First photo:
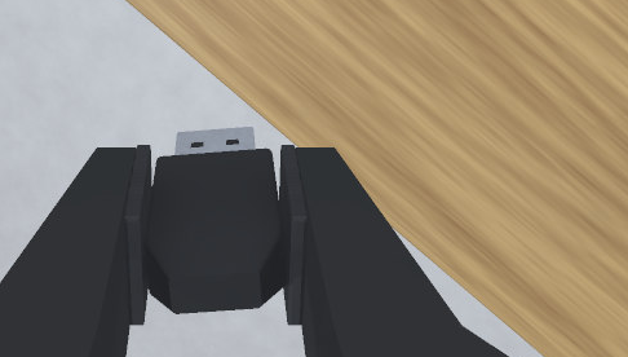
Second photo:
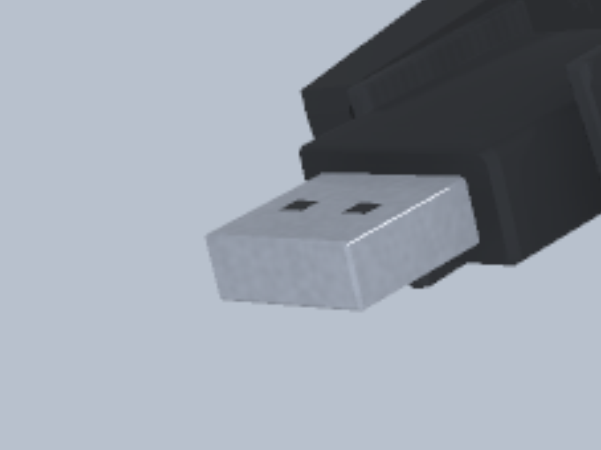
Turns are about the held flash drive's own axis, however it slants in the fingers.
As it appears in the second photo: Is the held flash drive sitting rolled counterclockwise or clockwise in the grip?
Clockwise

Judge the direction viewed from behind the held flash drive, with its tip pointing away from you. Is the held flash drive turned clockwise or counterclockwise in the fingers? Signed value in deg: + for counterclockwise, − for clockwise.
5

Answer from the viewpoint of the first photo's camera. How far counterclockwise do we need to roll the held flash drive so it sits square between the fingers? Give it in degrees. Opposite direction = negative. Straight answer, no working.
-5
